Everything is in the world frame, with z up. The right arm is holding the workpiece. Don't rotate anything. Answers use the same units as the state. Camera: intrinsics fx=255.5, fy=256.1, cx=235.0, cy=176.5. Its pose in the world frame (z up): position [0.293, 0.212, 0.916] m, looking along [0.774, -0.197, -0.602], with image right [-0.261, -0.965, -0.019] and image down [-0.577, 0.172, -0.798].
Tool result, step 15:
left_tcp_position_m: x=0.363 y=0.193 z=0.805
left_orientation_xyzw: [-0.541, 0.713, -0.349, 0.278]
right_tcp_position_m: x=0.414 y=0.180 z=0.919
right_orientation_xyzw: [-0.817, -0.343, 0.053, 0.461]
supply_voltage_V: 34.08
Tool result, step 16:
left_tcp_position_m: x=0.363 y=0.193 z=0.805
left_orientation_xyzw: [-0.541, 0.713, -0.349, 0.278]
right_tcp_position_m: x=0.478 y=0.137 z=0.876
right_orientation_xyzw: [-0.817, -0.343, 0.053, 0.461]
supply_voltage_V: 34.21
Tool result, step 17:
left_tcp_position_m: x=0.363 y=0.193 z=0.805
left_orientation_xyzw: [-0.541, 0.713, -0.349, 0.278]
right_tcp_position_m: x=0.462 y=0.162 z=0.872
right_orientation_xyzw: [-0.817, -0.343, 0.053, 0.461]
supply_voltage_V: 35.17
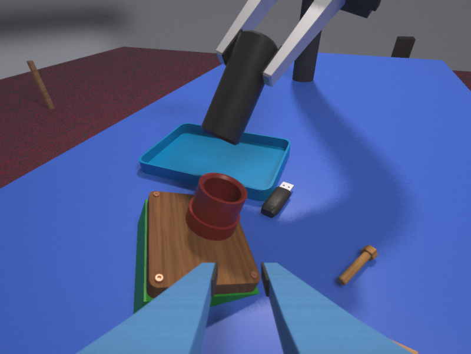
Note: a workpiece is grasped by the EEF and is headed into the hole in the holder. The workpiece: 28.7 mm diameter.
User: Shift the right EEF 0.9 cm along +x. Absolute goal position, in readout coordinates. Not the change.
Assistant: x=0.471 y=0.162 z=0.872

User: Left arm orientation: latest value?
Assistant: [-0.541, 0.713, -0.349, 0.278]

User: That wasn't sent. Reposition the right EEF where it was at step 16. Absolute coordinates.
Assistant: x=0.478 y=0.137 z=0.876
